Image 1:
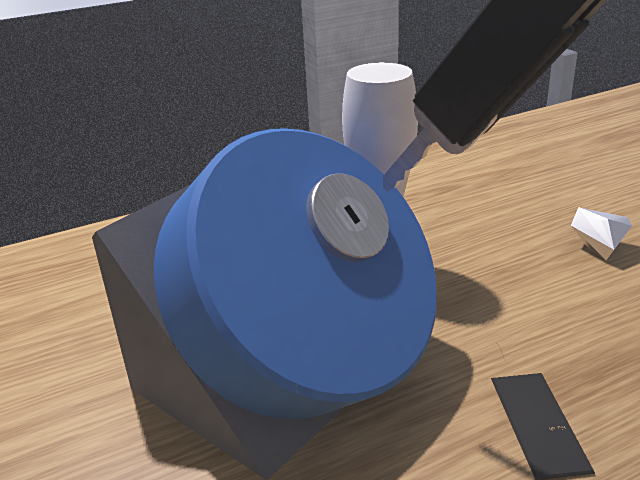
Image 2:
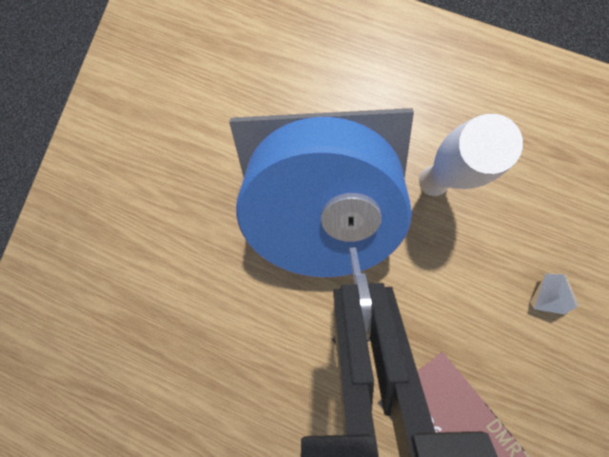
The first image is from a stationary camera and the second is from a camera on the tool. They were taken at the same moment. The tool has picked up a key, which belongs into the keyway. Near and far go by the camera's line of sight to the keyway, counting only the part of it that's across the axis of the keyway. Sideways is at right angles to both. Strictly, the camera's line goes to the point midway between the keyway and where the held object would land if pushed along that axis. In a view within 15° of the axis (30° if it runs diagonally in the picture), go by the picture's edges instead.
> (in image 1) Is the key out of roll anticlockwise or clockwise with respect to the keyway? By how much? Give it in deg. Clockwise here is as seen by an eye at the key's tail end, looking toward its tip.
clockwise, 1°
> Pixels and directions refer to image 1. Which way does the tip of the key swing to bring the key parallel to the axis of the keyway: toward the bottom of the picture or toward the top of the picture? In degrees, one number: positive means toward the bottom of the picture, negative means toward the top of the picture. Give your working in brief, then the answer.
Tip at (387, 188)
20 mm back along its center line: (424, 145)
If it were straight, that would be at (429, 156)
The difference has a component of 12.2 px toward the top of the picture
At about 3.56 px/mm, that's 12.2 / 3.56 = 3.4 mm
Its tail end leans asin(3.4 / 20) = 10° that way, so its tip points toward the bottom of the picture
Answer: -10
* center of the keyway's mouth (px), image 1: (352, 214)
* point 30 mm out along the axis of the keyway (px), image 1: (409, 172)
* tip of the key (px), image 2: (352, 249)
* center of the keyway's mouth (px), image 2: (350, 221)
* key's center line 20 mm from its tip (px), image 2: (357, 278)
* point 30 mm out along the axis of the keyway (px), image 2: (352, 267)
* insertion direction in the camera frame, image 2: [0.07, -0.70, 0.72]
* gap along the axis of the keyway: 19.2 mm
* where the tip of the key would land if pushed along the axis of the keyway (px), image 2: (350, 221)
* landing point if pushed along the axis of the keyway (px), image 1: (351, 214)
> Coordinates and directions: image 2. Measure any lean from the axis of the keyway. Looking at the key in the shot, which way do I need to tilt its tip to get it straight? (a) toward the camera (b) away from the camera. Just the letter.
a
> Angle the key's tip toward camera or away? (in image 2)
toward
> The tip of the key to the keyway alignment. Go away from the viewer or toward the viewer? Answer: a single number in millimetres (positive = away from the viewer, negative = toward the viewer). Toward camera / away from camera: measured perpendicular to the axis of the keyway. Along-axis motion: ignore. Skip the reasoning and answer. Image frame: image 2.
+0.1
